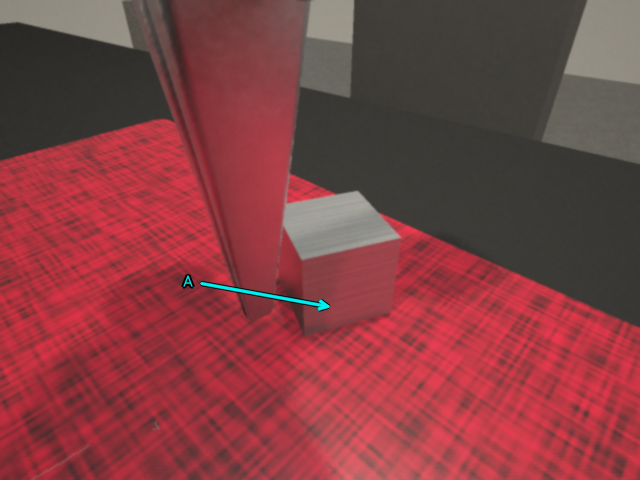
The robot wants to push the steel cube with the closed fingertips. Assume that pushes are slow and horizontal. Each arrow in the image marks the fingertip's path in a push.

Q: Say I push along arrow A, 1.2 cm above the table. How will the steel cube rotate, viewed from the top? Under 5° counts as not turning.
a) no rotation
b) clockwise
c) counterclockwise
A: c
